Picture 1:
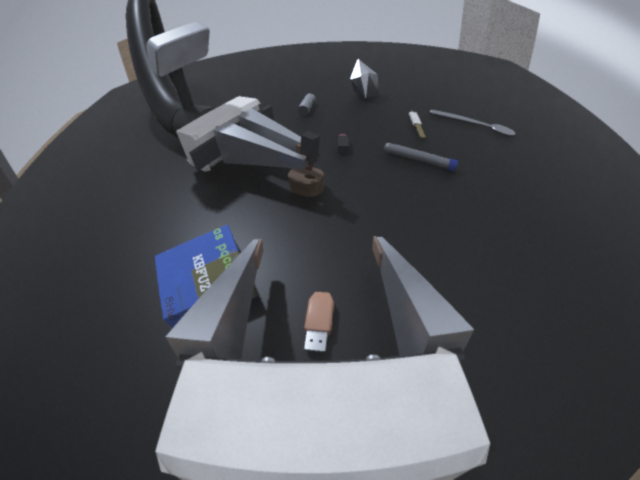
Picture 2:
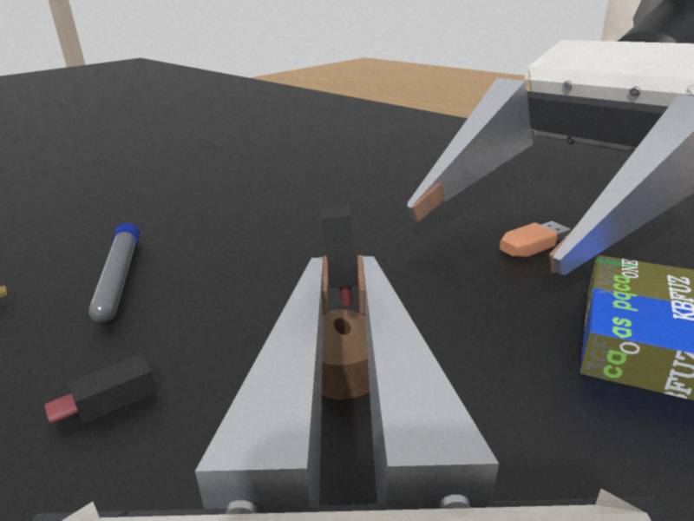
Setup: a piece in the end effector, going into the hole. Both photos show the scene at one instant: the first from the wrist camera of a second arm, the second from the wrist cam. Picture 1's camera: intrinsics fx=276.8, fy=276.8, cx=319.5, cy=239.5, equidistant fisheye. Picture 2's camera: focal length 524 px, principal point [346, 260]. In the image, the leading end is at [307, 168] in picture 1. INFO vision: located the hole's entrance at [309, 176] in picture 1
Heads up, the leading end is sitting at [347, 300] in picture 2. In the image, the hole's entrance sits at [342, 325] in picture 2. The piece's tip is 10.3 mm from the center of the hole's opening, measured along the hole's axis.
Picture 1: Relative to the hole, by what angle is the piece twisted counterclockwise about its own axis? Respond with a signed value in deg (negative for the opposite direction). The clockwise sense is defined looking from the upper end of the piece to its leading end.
-13

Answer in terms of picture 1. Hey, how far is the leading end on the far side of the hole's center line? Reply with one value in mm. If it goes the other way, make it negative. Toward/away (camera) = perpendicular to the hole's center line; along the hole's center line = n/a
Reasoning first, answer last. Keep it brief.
Picture 1: leading end at [307, 168], hole at [309, 176]
Picture 2: leading end at [347, 300], hole at [342, 325]
Let g be the gap along the axis, d the offset away from picture 1's camera, and s the offset to the right in picture 1
s ≈ -1.3 mm
In picture 1 it looks 7.2 mm out along the axis: 0.8 g + 0.6 d = 7.2
In picture 2 it looks 8.5 mm out along the axis: 0.81 g - 0.38 d + 0.45 s = 8.5
Solving: g = 10.4 mm, d = -1.8 mm
So: -1.8

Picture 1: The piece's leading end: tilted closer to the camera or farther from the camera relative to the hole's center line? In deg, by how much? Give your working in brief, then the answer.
Leading end at [307, 168]
30 mm back along its center line: [310, 137]
If it were straight, that would be at [304, 137]
The difference has a component of 0.3 px closer to the camera
At about 0.6 px/mm, that's 0.3 / 0.6 = 0.5 mm
Its upper end leans asin(0.5 / 30) = 1° that way, so its leading end points farther from the camera
So: 1° farther

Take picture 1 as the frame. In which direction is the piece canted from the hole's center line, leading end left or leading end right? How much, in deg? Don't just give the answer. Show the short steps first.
Leading end at [307, 168]
30 mm back along its center line: [310, 137]
If it were straight, that would be at [304, 137]
The difference has a component of 5.4 px right
At about 1.29 px/mm, that's 5.4 / 1.29 = 4.2 mm
Its upper end leans asin(4.2 / 30) = 8° that way, so its leading end points left
So: 8° left
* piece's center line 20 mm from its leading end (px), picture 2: [340, 247]
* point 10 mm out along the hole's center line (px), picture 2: [340, 302]
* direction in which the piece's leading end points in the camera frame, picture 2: [0.12, 0.92, 0.38]
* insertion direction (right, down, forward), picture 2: [0.03, 0.88, 0.48]
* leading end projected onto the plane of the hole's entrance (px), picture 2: [348, 325]
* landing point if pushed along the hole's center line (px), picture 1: [308, 178]
